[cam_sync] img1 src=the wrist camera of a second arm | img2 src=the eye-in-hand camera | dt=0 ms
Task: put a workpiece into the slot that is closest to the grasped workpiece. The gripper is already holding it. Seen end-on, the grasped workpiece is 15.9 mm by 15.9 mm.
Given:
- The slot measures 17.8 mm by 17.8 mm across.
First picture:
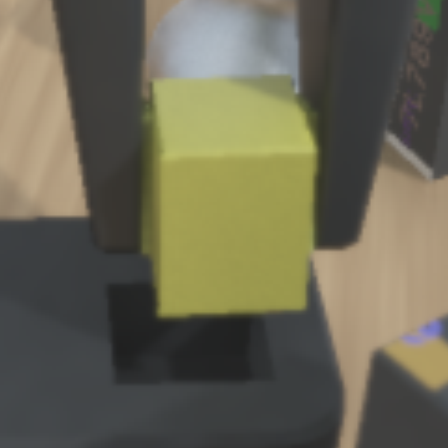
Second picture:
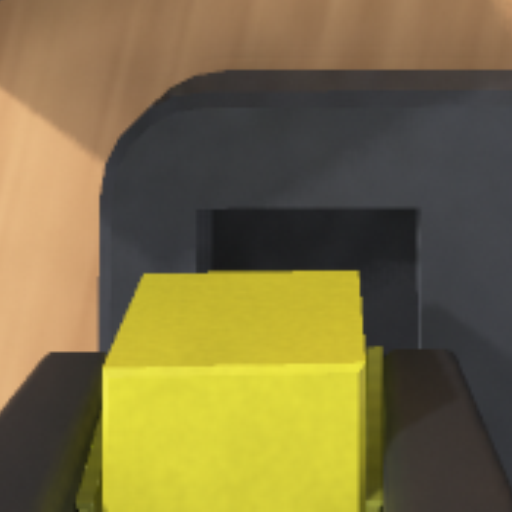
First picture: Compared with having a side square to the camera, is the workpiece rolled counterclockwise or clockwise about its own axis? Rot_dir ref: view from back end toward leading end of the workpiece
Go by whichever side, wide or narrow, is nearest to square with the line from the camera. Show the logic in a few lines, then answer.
Across its leading end, its midline runs from [157, 275] to [290, 269]
Square to the camera, that would run from [157, 269] to [290, 274]
So it's rolled about 8° counterclockwise
Final answer: Counterclockwise

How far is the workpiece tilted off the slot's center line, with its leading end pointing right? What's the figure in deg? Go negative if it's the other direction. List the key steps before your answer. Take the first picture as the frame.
Leading end at [224, 272]
20 mm back along its center line: [228, 118]
If it were straight, that would be at [236, 121]
The difference has a component of 7.7 px left
At about 9.51 px/mm, that's 7.7 / 9.51 = 0.8 mm
Its back end leans asin(0.8 / 20) = 2° that way, so its leading end points right
Final answer: +2

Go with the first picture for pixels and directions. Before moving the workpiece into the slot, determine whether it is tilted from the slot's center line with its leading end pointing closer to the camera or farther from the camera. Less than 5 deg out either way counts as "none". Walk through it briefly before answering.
If it were straight, the workpiece would be seen about 52° from end-on
It's seen about 54° from end-on
Its back end leans 54 - 52 = 2° farther from the camera, so its leading end points closer to the camera
Final answer: none

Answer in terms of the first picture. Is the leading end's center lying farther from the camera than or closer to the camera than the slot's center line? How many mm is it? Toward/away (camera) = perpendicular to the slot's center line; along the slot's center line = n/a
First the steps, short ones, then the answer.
The first picture: leading end at [224, 272], slot at [188, 330]
The second picture: leading end at [251, 377], slot at [308, 321]
Let g be the gap along the axis, d the offset away from the first picture's camera, and s the offset to the right in the first picture
s ≈ 3.5 mm
In the first picture it looks 6.8 mm out along the axis: 0.77 g + 0.64 d - 0.01 s = 6.8
In the second picture it looks 4.5 mm out along the axis: 0.28 g + 0.96 d + 0.01 s = 4.5
Solving: g = 6.6 mm, d = 2.7 mm
Final answer: Farther, 2.7 mm
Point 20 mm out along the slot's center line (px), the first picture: [198, 185]
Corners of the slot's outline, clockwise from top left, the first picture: [105, 283], [255, 280], [276, 381], [114, 384]
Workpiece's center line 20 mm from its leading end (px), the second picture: [234, 494]
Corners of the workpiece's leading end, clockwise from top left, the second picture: [150, 277], [352, 274], [352, 476], [149, 481]
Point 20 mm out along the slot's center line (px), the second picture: [293, 410]
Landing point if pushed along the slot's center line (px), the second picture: [258, 349]
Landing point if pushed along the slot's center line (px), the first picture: [220, 317]

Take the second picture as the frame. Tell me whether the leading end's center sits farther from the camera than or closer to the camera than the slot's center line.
Farther

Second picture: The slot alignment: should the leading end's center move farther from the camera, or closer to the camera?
Closer
